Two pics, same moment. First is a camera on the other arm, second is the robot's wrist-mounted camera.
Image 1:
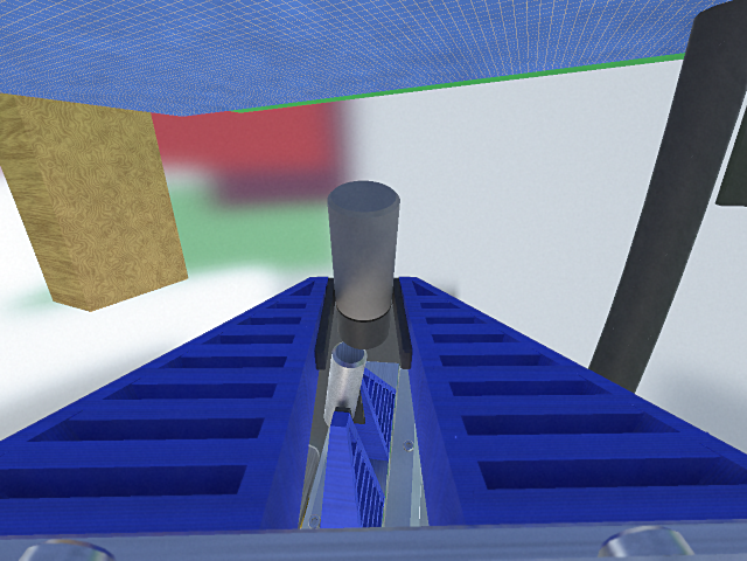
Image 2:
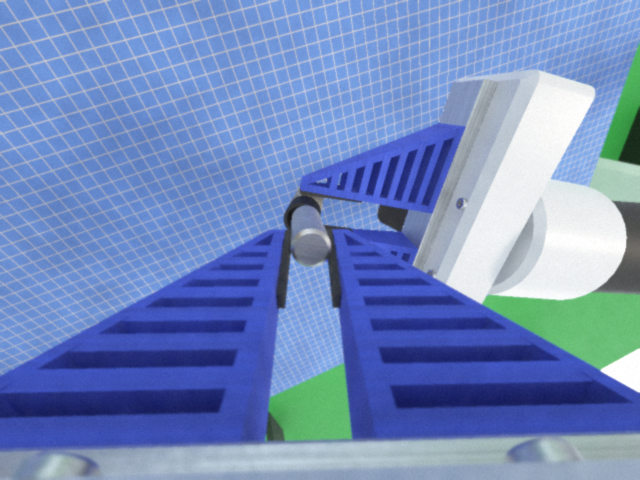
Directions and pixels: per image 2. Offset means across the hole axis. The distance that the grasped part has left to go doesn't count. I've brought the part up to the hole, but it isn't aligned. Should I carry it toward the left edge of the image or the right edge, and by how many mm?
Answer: The left edge, 1.5 mm

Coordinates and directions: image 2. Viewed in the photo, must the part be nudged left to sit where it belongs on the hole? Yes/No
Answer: Yes

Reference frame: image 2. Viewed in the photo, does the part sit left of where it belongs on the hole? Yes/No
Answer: No

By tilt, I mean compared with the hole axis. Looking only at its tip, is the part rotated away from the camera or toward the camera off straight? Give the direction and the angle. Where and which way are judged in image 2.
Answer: Away from the camera, 9.2°

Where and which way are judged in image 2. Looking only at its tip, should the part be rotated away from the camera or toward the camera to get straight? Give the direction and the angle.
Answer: Toward the camera, 9.2°

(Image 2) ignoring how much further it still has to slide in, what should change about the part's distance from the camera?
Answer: make it farther

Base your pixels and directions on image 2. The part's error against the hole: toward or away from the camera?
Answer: Toward

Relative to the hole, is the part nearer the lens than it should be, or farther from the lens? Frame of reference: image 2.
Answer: Nearer

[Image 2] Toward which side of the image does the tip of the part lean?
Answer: Left

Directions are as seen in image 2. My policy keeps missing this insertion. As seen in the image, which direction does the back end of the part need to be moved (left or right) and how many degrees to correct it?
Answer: Left, 6.0 degrees

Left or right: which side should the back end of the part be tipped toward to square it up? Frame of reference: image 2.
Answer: Left
